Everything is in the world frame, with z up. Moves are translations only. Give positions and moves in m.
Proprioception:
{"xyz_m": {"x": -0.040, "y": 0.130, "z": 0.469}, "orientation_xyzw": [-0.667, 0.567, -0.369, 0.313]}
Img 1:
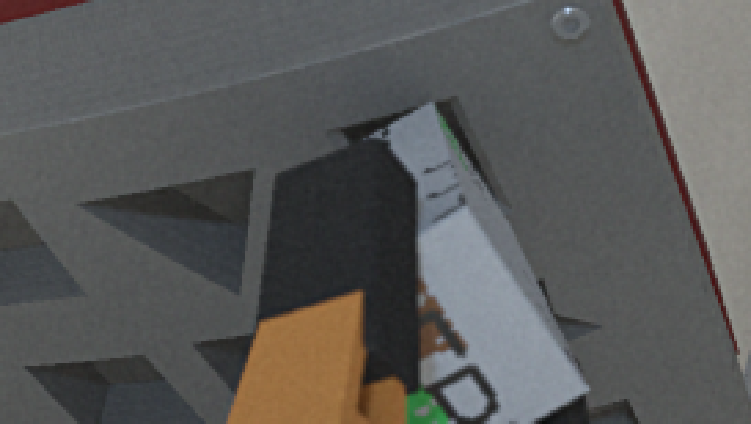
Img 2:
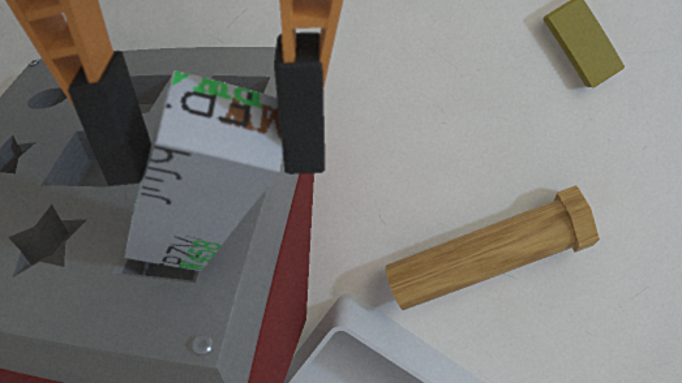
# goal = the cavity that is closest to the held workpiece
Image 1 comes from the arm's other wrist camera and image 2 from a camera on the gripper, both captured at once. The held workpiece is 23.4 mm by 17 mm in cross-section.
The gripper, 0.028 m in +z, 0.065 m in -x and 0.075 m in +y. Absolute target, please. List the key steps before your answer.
Now at {"x": -0.040, "y": 0.130, "z": 0.469}
Move by {"x": -0.065, "y": 0.075, "z": 0.028}
x: -0.040 - 0.065 = -0.105
y: 0.130 + 0.075 = 0.205
z: 0.469 + 0.028 = 0.497
Final answer: {"x": -0.105, "y": 0.205, "z": 0.497}
